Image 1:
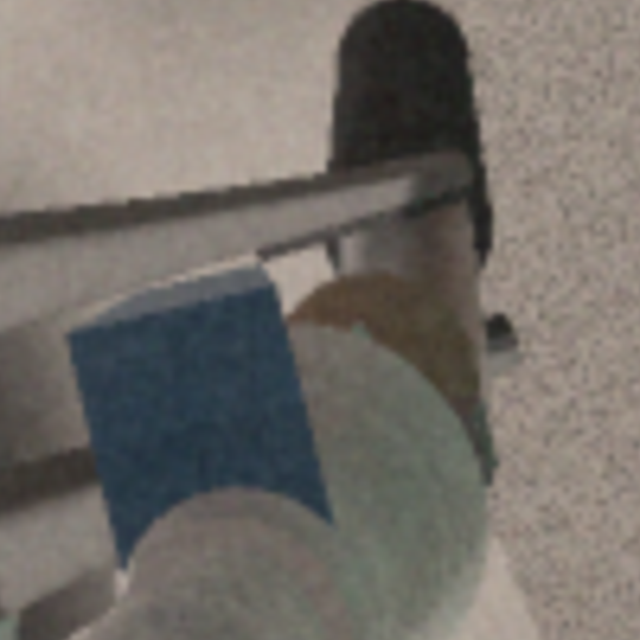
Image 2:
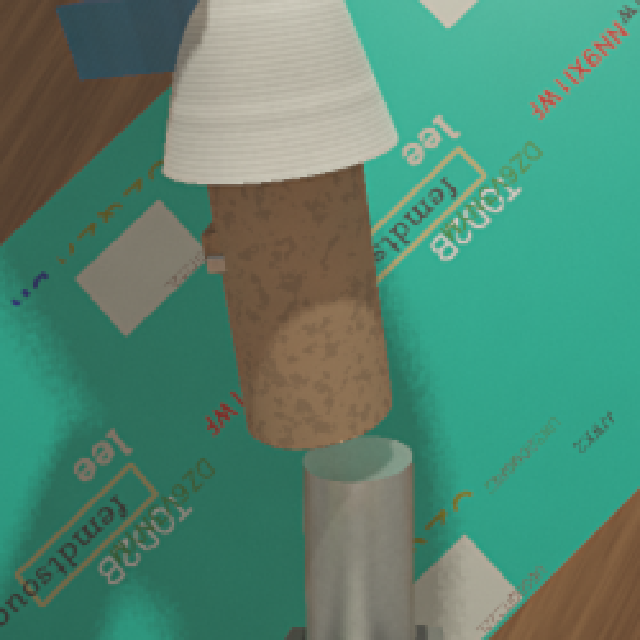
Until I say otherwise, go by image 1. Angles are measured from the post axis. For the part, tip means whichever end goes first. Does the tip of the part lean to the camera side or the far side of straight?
It leans to the far side, by 3°.

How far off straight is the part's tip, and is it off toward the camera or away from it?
3°, away from the camera

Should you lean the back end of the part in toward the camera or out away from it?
away

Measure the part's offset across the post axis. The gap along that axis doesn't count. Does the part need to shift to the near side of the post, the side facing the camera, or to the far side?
far

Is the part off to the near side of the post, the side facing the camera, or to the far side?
near

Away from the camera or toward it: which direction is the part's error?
Toward the camera.

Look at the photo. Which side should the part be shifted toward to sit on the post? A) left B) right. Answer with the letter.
B

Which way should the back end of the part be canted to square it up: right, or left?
It should be canted right.

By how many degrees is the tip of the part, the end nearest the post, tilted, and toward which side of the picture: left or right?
9° to the right
